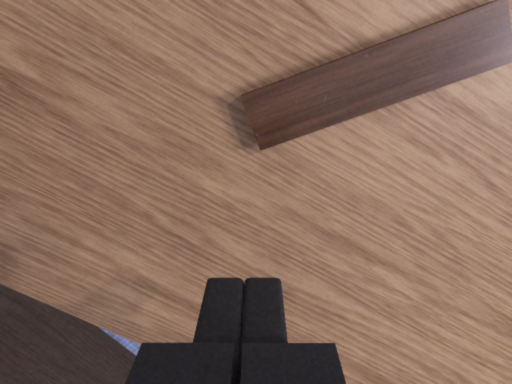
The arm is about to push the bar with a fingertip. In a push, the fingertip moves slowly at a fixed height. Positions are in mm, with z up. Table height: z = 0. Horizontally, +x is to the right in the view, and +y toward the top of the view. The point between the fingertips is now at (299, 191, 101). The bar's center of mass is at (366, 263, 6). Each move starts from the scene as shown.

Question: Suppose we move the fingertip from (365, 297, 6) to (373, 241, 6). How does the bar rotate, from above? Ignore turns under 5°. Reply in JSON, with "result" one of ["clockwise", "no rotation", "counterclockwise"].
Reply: {"result": "clockwise"}

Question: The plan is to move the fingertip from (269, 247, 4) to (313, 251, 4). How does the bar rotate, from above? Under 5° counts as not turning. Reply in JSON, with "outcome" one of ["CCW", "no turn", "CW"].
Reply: {"outcome": "no turn"}
